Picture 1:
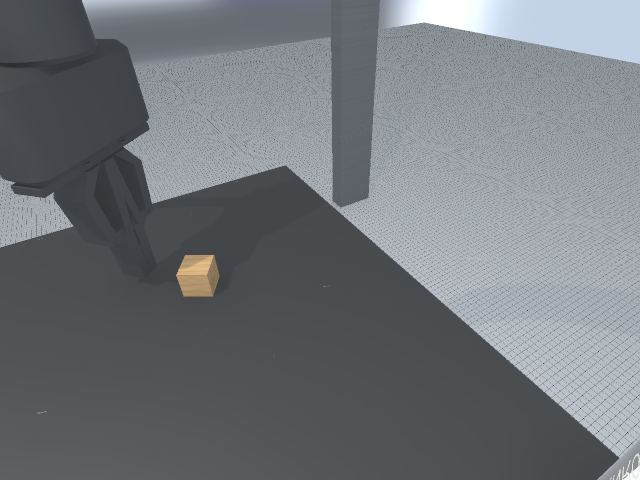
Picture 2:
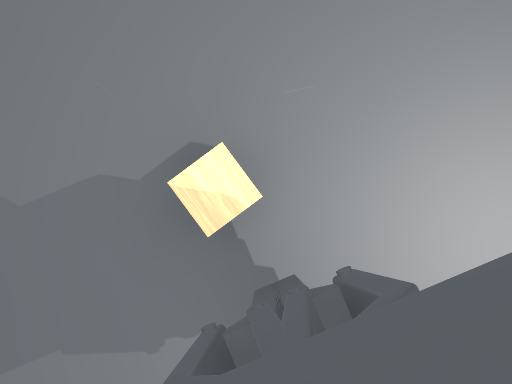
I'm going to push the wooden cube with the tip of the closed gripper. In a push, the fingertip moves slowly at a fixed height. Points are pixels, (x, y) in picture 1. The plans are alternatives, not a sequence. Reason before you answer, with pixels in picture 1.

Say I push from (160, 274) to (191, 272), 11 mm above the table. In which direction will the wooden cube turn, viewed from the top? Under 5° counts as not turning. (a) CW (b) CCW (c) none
Center of mass: (199, 275)
Looking along the push, its line passes 6 mm left of the center of mass.
Pushing on the left turns it clockwise.
Answer: a

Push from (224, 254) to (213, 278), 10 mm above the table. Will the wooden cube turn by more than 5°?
Center of mass: (199, 275)
Looking along the push, its line passes 12 mm left of the center of mass.
Pushing on the left turns it clockwise.
Answer: Yes

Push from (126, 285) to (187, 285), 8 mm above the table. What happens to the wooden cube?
Center of mass: (199, 275)
Looking along the push, its line passes 8 mm right of the center of mass.
Pushing on the right turns it counterclockwise.
Answer: It slides, and turns counterclockwise by about 15° (seen from above).

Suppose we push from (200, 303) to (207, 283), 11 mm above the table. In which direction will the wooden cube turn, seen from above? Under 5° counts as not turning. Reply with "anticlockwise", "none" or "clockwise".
Center of mass: (199, 275)
Looking along the push, its line passes 9 mm right of the center of mass.
Pushing on the right turns it counterclockwise.
Answer: anticlockwise
